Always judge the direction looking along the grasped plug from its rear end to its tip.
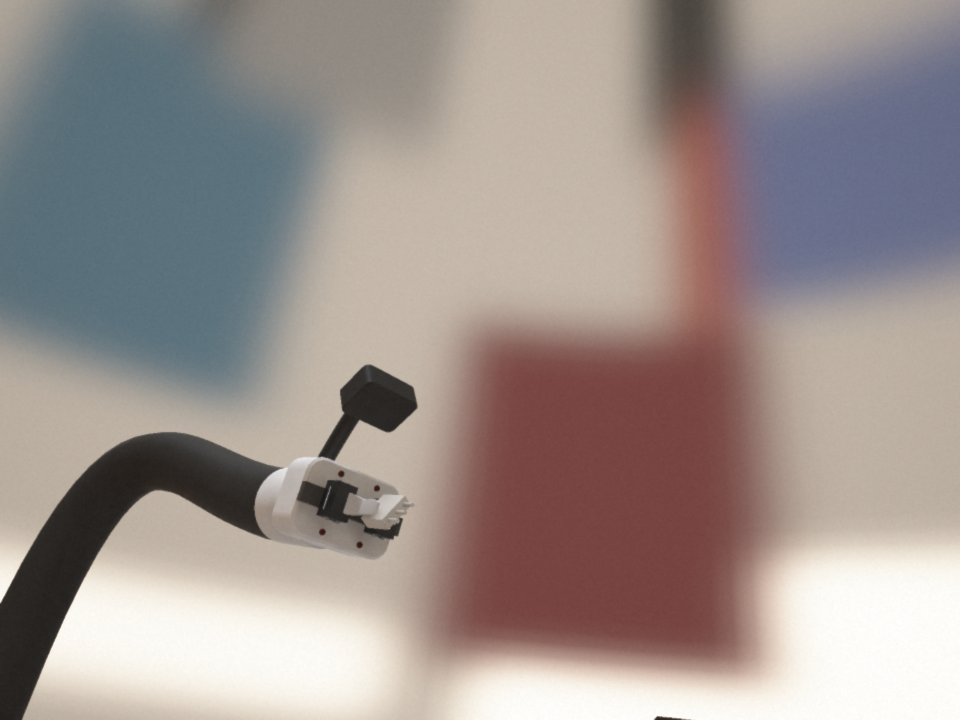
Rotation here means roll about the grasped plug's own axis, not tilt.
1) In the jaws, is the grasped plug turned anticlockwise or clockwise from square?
Anticlockwise
